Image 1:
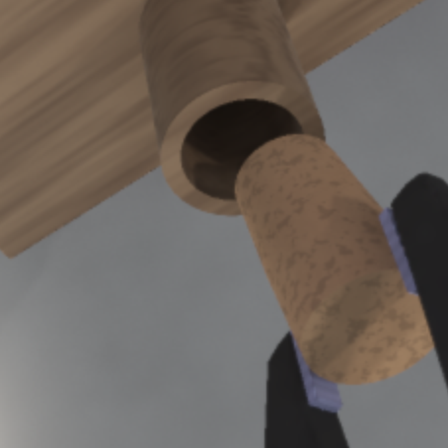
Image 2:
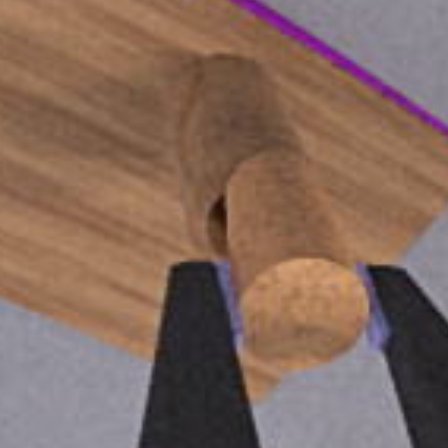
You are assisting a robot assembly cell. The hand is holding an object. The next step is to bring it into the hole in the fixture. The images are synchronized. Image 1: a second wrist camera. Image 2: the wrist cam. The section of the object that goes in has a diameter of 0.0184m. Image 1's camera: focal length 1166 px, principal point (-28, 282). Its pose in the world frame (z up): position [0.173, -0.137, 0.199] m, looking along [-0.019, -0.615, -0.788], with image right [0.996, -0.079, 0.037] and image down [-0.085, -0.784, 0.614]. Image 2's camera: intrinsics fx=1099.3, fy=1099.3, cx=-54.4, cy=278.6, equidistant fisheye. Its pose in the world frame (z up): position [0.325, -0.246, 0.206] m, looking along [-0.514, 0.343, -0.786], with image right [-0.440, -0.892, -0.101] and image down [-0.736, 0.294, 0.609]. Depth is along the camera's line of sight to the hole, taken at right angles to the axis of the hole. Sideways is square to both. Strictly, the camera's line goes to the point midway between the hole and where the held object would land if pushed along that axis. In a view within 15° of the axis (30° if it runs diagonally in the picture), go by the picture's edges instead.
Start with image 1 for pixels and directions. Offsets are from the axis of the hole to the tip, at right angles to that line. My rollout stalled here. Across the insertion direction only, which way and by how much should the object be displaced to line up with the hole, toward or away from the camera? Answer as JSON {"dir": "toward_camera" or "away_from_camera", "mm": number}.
{"dir": "toward_camera", "mm": 5.9}
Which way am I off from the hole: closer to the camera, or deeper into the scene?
Deeper into the scene.
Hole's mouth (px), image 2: (258, 222)
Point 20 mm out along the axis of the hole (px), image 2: (280, 297)
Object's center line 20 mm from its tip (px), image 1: (332, 257)
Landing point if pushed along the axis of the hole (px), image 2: (269, 186)
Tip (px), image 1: (286, 179)
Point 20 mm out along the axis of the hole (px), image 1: (264, 232)
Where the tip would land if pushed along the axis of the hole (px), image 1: (283, 171)
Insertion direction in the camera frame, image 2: [0.03, -0.64, 0.77]
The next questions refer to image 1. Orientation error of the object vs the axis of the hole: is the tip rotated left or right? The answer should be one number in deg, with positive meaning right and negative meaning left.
-8
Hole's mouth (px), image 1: (242, 151)
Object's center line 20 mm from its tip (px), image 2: (288, 257)
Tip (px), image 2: (272, 193)
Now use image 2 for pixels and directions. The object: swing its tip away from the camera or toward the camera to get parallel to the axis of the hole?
Toward
